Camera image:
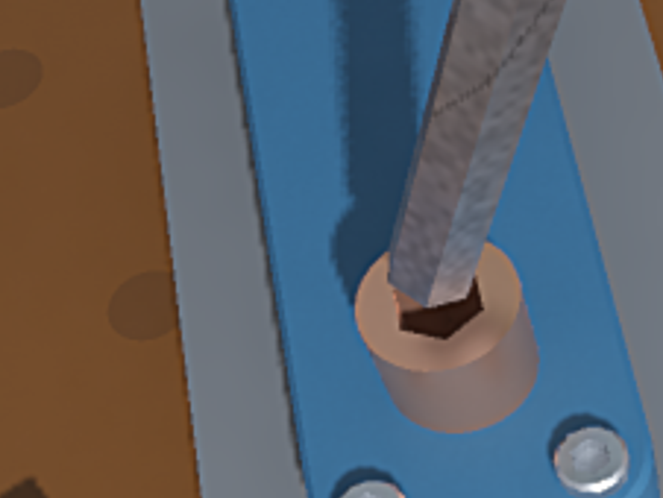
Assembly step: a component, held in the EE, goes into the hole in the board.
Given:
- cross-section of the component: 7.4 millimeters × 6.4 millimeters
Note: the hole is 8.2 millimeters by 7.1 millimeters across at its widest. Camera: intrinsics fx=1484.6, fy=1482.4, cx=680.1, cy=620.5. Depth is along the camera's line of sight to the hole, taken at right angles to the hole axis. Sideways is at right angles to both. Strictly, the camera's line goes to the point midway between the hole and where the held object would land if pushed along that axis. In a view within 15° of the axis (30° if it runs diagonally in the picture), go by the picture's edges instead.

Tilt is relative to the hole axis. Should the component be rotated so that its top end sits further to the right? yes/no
no

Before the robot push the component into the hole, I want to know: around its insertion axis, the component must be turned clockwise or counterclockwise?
Counterclockwise
